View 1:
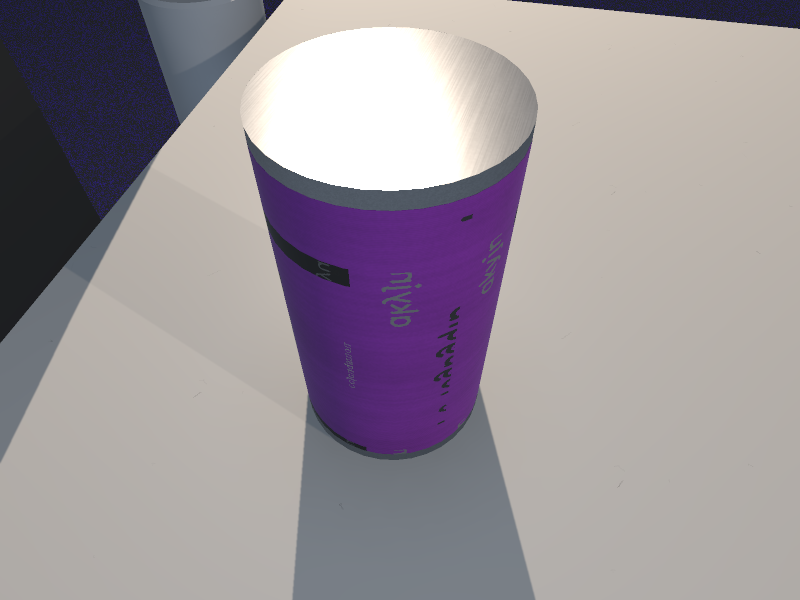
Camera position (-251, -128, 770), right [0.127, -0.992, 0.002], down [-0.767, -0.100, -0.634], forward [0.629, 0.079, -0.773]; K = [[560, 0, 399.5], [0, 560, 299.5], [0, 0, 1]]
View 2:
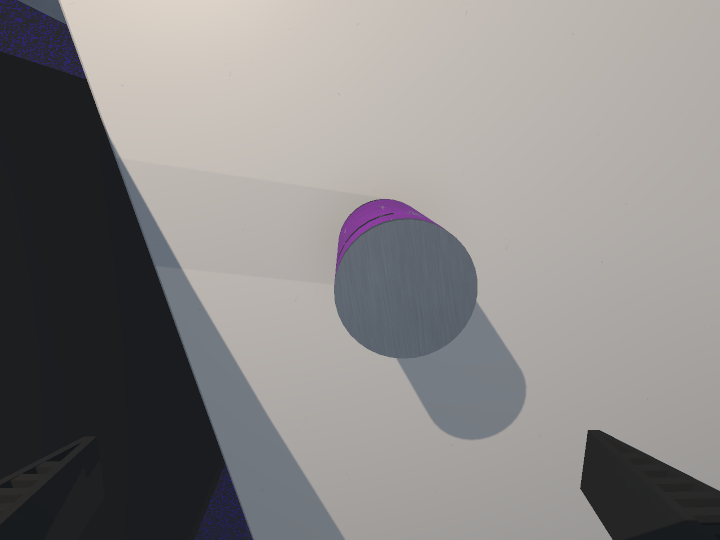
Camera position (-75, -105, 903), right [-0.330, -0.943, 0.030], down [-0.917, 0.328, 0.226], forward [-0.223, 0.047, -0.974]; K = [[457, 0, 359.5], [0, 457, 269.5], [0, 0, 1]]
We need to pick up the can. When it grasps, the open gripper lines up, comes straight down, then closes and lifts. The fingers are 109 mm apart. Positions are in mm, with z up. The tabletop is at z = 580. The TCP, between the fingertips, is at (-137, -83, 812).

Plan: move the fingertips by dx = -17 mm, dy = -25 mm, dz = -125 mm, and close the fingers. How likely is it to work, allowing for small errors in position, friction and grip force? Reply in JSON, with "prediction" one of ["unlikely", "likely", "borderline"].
{"prediction": "likely"}
